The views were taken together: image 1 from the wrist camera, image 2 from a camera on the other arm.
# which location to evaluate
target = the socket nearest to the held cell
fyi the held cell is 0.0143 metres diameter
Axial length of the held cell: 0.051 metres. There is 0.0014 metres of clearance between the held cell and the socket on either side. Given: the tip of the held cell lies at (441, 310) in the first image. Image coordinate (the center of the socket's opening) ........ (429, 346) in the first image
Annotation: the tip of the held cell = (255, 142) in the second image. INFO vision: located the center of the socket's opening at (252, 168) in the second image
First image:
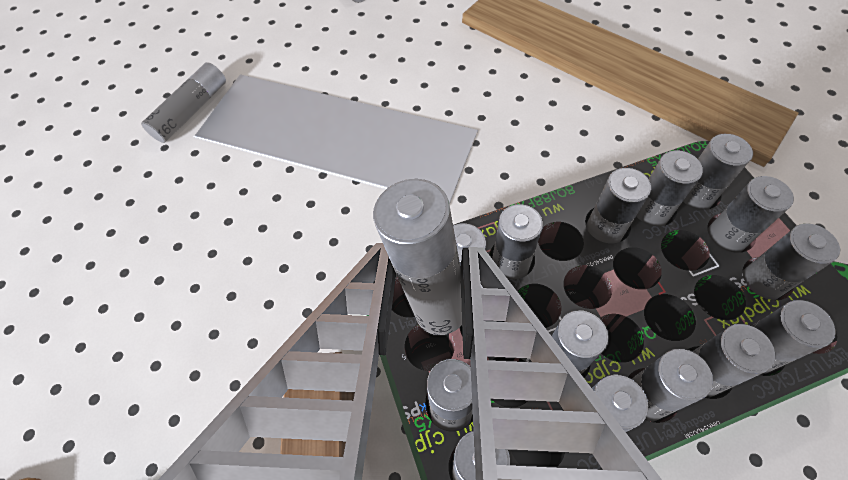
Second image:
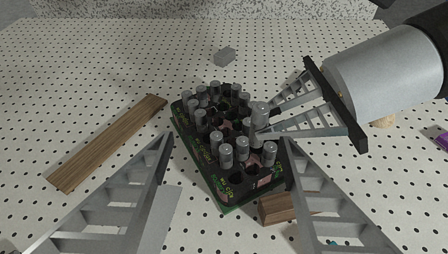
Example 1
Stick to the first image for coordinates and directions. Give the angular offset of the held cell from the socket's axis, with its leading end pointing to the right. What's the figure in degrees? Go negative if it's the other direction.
6
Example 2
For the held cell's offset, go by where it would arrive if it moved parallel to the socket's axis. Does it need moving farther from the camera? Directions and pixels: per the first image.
Yes.
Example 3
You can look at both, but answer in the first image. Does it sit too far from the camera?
No.
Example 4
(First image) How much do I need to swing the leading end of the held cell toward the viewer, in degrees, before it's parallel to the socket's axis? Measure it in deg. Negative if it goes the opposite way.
-1
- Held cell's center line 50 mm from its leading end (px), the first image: (410, 208)
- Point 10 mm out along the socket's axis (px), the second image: (252, 163)
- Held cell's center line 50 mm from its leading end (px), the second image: (261, 107)
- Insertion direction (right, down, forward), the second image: [0.03, 0.67, 0.74]
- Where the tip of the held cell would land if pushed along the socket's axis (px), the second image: (253, 165)
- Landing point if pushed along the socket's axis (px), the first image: (442, 352)
